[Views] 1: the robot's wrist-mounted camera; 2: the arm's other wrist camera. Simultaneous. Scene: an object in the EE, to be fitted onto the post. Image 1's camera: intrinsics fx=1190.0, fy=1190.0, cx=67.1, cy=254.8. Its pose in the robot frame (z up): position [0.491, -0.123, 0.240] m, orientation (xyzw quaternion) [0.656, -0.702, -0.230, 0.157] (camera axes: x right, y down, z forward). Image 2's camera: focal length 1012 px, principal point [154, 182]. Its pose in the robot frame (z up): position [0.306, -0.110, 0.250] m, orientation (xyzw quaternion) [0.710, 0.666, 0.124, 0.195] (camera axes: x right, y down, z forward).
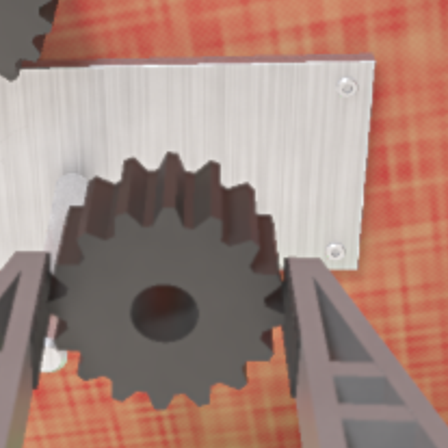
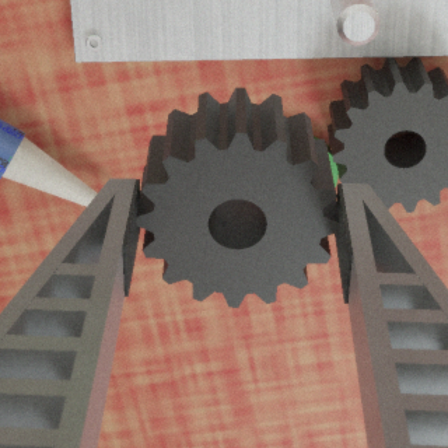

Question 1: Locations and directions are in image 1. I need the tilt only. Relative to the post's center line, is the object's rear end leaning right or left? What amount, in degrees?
left, 1 deg
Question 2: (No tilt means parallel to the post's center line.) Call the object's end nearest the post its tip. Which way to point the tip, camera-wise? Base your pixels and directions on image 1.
Toward the camera.
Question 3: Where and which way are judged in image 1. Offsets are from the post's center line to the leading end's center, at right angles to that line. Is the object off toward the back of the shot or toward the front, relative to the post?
Toward the front
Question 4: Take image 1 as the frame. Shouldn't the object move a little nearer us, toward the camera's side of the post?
No
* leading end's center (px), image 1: [168, 251]
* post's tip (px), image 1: [45, 359]
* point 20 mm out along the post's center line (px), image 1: [33, 431]
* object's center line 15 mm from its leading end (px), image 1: [165, 299]
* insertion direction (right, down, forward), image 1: [0.08, -0.53, 0.85]
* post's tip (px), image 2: [359, 26]
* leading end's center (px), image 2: [236, 172]
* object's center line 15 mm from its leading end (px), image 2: [237, 213]
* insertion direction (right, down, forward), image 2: [0.08, -0.44, 0.89]
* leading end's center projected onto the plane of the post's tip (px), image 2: [237, 159]
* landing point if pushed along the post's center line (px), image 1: [168, 232]
